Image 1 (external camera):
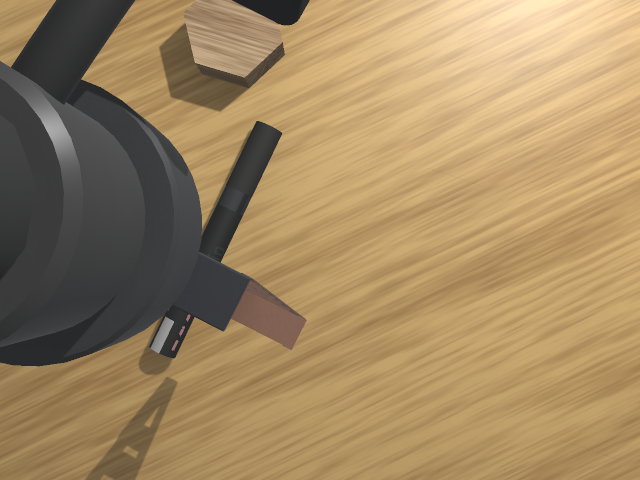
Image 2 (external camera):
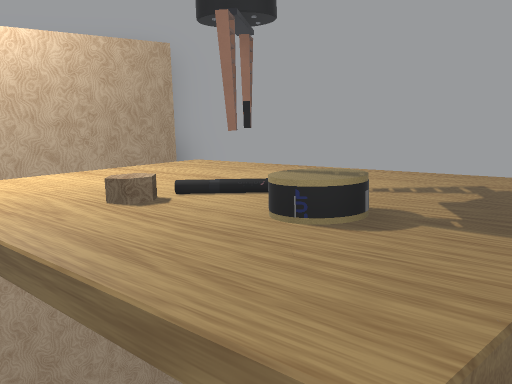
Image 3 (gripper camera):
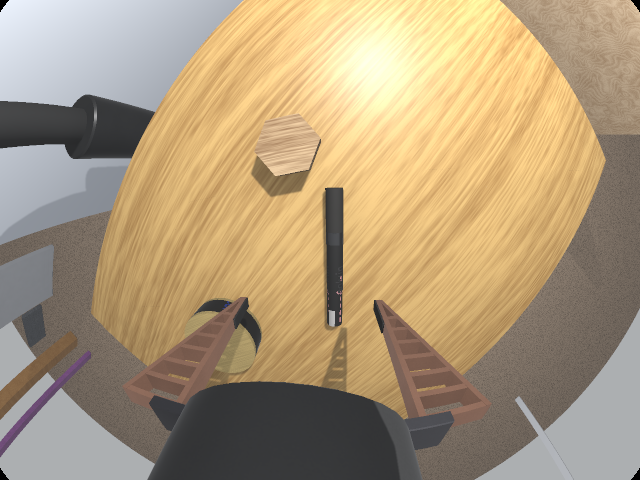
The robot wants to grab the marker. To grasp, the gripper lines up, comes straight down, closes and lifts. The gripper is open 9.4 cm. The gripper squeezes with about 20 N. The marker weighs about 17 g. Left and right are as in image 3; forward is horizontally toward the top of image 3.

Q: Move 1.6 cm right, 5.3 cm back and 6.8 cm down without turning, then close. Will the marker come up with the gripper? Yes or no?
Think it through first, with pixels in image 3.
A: Open fingertips: (286, 314) and (372, 315)
Their height above the table: 0.5 cm
Way in: clear.
The fingers overlap it by 1.2 cm from their tips.
Width at the pads: 1.5 cm
Once gripped, the pads press on it head-on.
Weight: about 17 g
Center of mass: (334, 261), 6.4 cm horizontally from the middle of where it's gripped
The pads can hold that.
Answer: Yes

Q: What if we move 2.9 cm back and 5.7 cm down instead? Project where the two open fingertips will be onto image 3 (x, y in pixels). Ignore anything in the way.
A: (267, 299) and (360, 301)

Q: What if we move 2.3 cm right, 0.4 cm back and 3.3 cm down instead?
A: (285, 288) and (392, 288)
